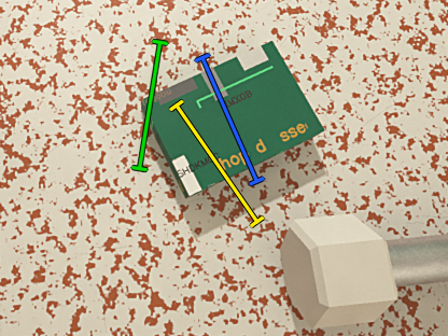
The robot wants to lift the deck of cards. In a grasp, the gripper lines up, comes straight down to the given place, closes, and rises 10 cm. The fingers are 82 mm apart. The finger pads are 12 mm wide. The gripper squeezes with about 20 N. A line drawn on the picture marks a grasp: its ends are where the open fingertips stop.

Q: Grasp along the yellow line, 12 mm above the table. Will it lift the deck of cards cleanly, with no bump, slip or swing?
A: No.
